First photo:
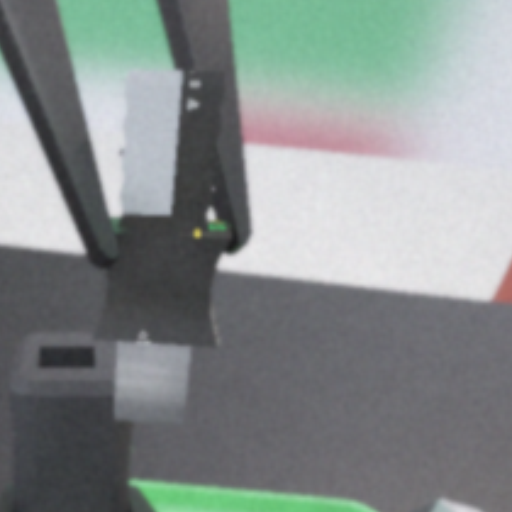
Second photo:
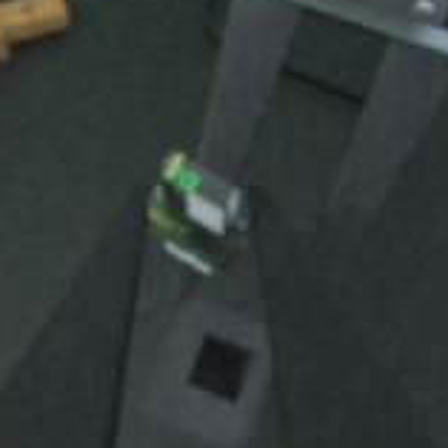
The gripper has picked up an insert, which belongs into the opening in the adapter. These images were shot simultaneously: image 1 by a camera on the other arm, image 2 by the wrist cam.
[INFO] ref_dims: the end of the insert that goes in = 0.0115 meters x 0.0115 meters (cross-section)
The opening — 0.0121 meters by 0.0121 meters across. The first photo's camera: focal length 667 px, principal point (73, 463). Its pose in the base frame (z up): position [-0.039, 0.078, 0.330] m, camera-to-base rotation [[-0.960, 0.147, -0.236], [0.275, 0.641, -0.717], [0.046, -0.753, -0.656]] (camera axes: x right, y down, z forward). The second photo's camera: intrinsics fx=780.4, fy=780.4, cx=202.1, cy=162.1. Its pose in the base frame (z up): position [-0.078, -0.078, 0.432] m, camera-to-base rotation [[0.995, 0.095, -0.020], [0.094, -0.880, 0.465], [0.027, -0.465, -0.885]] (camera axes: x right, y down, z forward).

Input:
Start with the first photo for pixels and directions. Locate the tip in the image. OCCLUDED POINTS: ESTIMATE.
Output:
(150, 408)

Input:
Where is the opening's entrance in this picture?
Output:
(66, 357)

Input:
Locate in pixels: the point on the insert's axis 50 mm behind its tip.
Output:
(175, 82)

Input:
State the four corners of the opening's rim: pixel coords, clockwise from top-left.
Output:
(39, 346), (95, 346), (96, 368), (36, 368)

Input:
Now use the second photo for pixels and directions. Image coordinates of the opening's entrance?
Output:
(221, 367)

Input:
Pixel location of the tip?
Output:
(200, 240)

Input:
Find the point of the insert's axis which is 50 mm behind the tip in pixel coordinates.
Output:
(198, 183)

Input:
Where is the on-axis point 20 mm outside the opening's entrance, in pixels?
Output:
(223, 363)

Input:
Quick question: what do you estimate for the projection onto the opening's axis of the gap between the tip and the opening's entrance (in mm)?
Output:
0.2 mm

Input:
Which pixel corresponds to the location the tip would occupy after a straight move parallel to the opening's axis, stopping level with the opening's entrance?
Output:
(200, 241)

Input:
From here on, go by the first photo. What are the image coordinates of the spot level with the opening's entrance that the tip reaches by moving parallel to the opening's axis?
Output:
(150, 409)

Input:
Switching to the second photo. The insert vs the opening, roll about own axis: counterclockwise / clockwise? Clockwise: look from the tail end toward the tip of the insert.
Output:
Clockwise

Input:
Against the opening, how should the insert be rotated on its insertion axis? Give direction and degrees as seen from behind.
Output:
Anticlockwise 9.6°

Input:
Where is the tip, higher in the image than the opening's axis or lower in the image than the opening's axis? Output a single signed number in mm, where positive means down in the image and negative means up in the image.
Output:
-28.9

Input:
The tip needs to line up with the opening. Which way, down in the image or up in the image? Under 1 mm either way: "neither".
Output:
Down

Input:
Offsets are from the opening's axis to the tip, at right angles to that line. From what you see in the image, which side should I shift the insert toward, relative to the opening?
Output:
The right

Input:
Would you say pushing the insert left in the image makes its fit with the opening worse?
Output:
Yes

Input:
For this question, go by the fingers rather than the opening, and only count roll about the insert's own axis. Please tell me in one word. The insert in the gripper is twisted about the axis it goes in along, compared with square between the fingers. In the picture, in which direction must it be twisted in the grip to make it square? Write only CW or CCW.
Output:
CCW

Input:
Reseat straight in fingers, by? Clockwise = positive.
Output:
-31.6°

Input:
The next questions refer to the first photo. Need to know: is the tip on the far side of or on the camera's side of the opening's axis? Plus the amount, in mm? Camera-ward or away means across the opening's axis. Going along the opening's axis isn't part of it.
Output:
Camera's side, 24.3 mm
